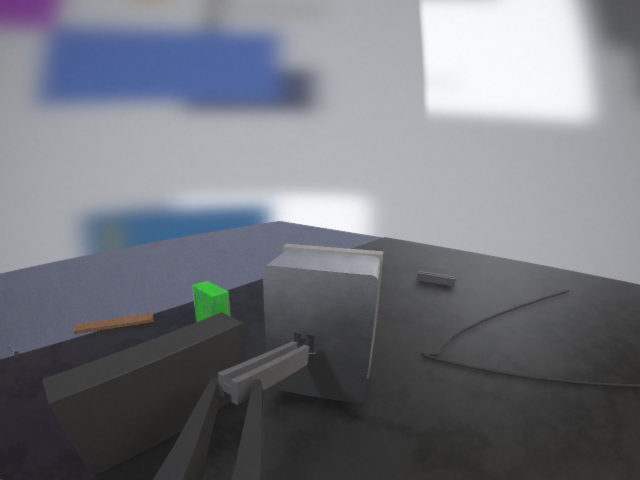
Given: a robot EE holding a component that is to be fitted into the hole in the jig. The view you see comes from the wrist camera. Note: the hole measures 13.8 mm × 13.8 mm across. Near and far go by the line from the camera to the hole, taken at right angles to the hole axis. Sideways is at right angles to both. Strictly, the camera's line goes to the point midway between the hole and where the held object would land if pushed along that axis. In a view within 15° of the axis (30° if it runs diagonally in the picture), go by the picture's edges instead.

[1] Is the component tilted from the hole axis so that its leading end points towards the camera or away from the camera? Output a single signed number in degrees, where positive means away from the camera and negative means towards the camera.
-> 6
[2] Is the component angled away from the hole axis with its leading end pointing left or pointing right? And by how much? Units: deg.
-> right, 20°
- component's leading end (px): (300, 352)
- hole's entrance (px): (304, 343)
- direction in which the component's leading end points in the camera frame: [0.49, 0.03, 0.87]
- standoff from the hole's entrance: 11.1 mm
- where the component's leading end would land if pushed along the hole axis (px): (304, 343)
